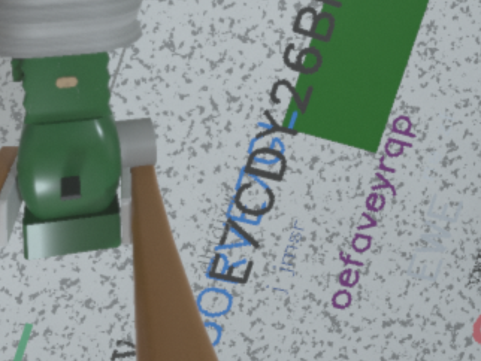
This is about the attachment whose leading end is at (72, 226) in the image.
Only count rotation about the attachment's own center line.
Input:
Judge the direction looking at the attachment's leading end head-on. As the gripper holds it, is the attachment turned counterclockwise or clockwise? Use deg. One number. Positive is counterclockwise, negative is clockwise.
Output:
-8
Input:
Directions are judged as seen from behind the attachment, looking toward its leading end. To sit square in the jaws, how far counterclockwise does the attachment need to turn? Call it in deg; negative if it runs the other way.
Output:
-8
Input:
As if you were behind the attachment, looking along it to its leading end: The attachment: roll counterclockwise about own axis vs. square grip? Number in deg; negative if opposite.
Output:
8
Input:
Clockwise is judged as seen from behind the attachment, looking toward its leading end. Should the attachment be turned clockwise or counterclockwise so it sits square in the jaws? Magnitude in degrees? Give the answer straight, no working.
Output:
clockwise, 8°
